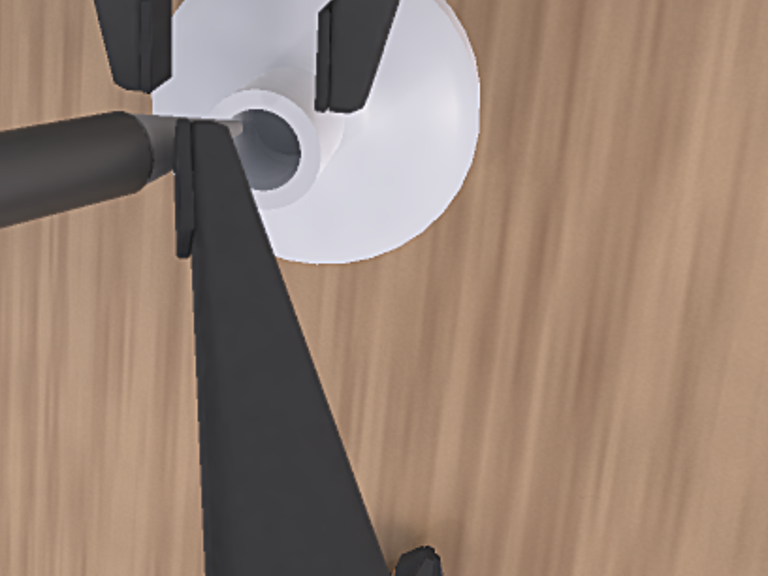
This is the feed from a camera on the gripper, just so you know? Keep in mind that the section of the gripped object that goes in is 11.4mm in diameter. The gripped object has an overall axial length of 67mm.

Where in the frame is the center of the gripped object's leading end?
(238, 127)
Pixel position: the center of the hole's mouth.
(258, 150)
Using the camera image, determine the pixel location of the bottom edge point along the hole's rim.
(258, 190)
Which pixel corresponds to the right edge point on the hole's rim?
(300, 154)
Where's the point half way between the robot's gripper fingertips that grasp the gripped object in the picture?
(71, 135)
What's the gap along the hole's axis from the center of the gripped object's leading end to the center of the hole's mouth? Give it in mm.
6.1 mm
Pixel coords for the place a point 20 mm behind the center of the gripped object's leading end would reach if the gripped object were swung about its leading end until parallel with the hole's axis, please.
(198, 159)
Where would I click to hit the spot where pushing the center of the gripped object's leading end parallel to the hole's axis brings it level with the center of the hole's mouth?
(247, 119)
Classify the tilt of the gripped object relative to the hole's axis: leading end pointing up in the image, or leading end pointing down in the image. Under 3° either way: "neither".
neither
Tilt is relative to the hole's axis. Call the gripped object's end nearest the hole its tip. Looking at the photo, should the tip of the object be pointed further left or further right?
It should be pointed further left.
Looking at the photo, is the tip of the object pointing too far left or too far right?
It's pointing too far right.
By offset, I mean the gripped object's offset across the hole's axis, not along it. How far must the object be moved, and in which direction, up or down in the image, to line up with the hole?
5.3 mm down
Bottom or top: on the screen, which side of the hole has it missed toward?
top
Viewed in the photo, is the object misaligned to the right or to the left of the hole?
Left
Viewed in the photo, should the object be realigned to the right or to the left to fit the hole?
Right
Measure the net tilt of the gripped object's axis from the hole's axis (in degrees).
27
